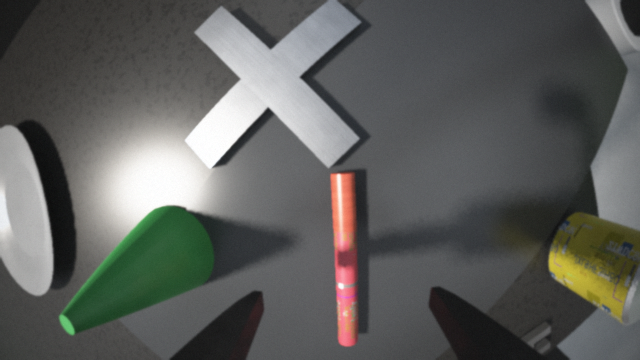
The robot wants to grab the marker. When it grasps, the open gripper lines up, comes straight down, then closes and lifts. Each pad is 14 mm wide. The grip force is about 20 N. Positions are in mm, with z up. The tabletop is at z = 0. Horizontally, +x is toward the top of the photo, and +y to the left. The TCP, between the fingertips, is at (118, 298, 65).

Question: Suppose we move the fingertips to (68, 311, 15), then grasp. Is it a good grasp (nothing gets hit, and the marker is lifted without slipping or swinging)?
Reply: No.

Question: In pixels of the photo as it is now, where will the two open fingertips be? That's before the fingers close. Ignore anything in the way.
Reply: (266, 320) and (385, 319)

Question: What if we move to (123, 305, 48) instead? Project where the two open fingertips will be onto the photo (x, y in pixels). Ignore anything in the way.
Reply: (257, 278) and (411, 276)

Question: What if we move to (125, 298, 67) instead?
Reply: (261, 289) and (432, 285)

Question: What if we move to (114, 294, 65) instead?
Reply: (270, 306) and (434, 301)
